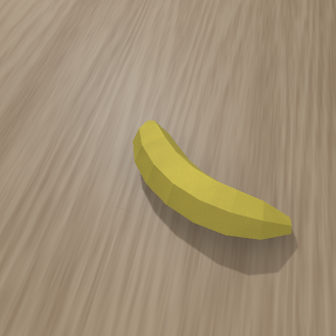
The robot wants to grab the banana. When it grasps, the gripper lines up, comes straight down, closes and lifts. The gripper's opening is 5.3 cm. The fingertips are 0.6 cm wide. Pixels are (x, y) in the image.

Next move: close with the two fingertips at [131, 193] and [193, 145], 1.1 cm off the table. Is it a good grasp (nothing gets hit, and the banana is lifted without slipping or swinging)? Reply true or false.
true
